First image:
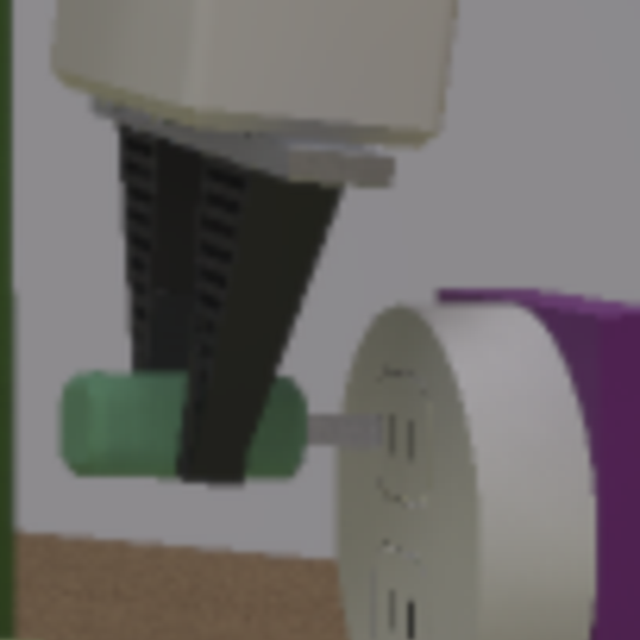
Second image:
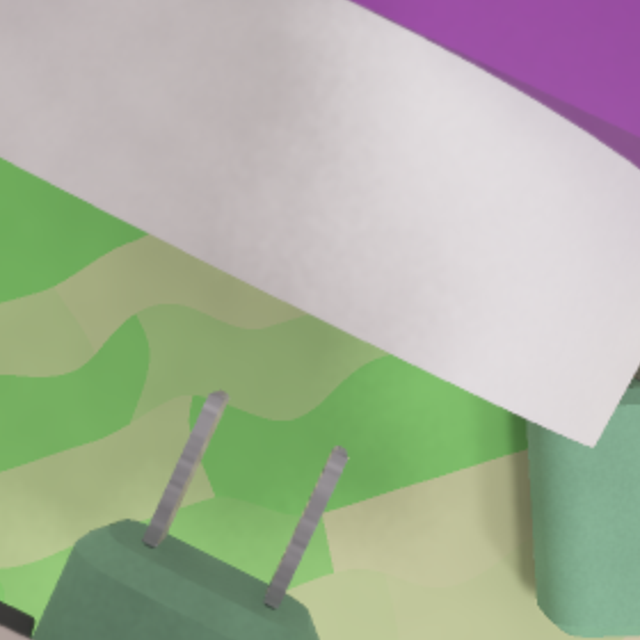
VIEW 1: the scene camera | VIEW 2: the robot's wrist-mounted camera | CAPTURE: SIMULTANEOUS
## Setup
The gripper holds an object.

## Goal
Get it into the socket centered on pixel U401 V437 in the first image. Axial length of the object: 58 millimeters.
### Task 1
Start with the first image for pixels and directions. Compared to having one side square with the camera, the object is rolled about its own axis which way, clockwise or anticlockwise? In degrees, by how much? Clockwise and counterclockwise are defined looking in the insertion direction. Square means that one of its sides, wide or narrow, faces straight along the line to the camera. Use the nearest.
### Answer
Can't tell exactly from this view: probably between 30° clockwise and 9° anticlockwise. A closer look or another angle would help.

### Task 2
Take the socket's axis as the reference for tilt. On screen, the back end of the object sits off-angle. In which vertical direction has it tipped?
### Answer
Up

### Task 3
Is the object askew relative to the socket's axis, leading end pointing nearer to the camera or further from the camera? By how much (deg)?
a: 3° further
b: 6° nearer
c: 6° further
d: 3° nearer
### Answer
a

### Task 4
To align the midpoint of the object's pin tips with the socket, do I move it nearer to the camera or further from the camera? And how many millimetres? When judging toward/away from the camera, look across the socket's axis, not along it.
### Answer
Further, 13 mm

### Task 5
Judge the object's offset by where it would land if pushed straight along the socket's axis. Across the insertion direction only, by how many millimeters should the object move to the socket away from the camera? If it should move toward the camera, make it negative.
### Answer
+13 mm

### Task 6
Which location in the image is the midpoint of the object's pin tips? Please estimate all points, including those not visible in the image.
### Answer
[368, 430]

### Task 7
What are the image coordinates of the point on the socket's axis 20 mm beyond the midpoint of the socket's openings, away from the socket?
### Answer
[302, 440]

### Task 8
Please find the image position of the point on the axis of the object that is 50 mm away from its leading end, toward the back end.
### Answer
[116, 424]

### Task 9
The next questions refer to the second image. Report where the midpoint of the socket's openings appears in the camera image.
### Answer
[212, 257]

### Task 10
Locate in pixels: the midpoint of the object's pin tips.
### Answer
[281, 420]

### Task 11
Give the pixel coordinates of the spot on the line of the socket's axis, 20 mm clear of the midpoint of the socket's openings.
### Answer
[122, 435]

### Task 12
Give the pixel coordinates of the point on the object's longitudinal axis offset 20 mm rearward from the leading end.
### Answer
[194, 607]

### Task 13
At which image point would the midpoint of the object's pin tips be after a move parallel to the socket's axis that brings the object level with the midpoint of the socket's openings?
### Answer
[334, 318]

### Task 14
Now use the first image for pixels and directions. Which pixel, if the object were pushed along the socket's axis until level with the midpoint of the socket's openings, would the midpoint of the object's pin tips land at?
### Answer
[423, 429]

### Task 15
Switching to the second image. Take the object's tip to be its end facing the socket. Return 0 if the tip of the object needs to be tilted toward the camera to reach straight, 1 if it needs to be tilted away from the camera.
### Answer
0

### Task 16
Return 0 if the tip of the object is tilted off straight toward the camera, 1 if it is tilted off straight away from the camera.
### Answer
1
